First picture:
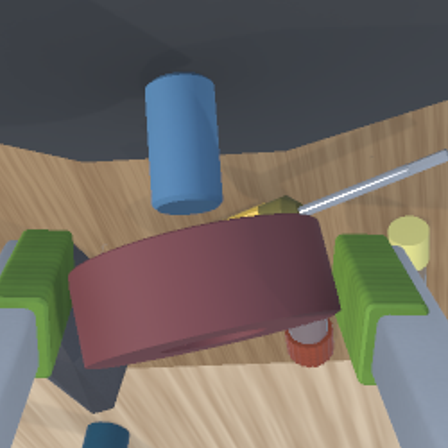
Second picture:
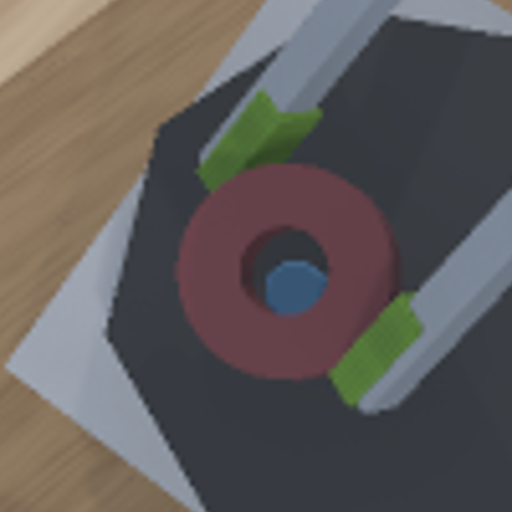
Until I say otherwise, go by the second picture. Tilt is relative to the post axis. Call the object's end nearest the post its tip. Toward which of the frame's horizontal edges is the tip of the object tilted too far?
Toward the top edge
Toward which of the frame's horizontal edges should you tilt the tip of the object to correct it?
Toward the bottom edge
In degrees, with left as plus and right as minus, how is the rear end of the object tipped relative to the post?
-4°
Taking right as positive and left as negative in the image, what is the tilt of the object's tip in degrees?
-4°
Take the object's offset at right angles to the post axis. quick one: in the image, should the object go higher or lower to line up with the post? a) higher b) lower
b
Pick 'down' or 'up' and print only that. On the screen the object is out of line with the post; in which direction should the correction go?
down
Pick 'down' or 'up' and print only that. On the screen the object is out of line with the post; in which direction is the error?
up
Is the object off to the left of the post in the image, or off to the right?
It's off to the right.
